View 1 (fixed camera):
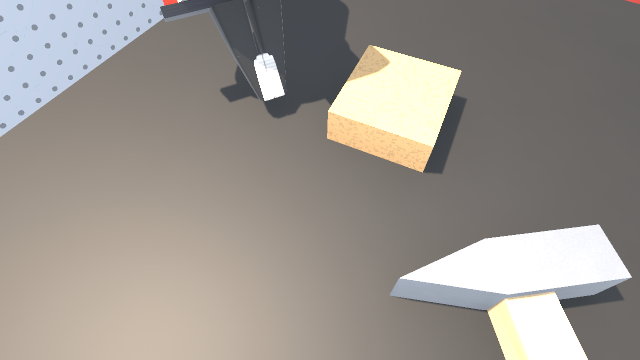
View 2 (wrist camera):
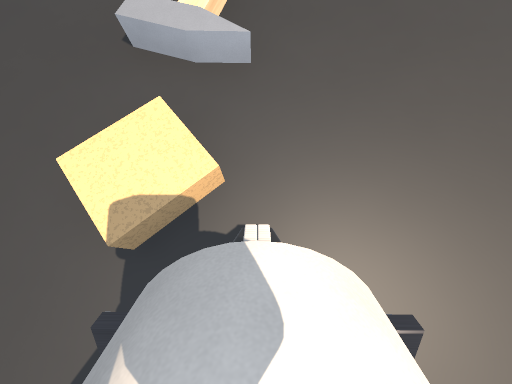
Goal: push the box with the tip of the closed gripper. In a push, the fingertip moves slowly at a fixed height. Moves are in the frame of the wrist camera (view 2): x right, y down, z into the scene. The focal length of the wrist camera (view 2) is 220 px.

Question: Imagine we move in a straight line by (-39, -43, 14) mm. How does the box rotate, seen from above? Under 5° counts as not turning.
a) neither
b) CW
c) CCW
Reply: c

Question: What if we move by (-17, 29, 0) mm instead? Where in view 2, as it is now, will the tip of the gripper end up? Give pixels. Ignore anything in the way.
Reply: (225, 285)

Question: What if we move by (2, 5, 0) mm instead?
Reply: (261, 243)
